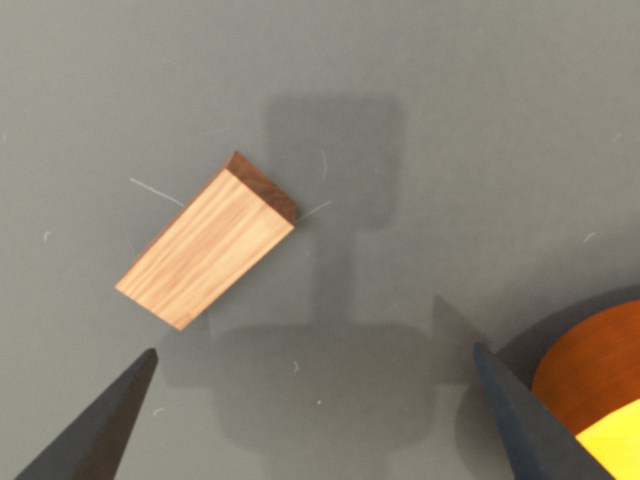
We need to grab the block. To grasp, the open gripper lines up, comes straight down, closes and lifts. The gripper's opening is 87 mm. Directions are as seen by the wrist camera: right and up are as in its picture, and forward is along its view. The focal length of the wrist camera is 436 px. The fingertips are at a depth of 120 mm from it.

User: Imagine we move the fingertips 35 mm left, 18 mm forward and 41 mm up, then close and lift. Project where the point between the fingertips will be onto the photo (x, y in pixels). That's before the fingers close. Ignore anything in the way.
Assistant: (204, 207)

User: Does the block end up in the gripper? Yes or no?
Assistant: No
